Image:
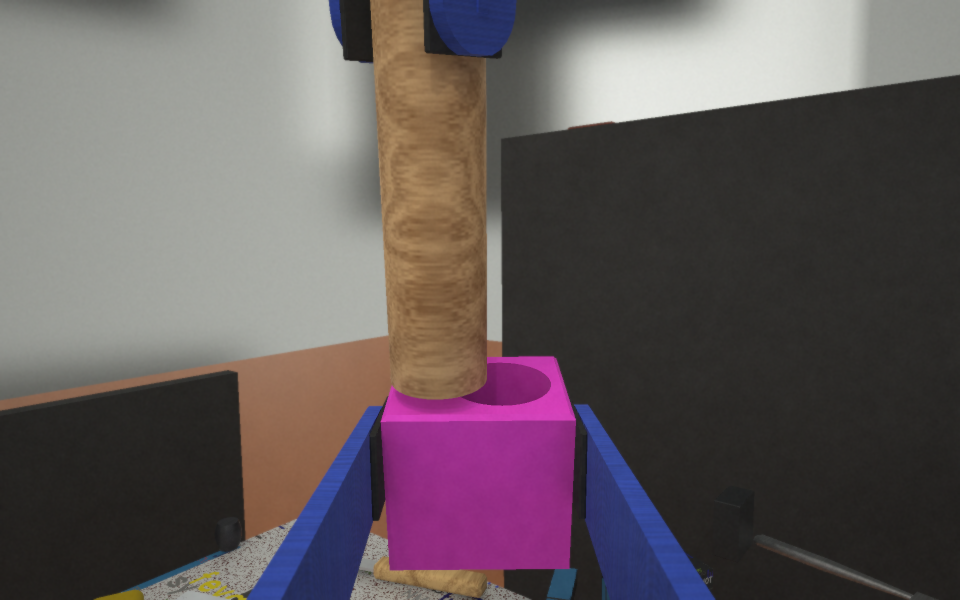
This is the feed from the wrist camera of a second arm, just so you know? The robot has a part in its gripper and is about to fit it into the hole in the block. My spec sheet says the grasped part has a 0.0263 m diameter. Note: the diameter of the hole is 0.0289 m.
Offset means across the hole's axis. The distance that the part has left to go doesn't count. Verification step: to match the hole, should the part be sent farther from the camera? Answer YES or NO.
YES
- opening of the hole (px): (500, 382)
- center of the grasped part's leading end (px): (439, 377)
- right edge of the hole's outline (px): (550, 381)
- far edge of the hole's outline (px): (498, 362)
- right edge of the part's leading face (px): (487, 377)
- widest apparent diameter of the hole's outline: 100 px
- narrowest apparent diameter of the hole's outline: 43 px
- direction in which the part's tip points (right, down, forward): [0.01, 0.95, 0.30]
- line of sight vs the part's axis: 66°

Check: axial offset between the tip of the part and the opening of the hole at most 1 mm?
no
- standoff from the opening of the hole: 4.7 mm
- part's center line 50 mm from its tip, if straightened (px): (434, 194)
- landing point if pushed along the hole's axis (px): (439, 393)
